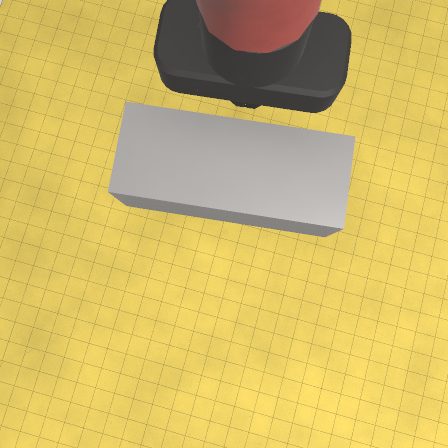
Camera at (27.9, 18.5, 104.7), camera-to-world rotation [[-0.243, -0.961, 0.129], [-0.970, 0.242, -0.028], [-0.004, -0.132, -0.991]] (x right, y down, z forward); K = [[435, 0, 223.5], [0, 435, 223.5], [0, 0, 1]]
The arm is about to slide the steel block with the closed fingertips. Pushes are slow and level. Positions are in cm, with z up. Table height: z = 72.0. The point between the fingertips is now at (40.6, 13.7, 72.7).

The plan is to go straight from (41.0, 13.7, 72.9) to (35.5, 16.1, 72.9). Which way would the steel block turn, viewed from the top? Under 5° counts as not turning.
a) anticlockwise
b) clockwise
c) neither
c
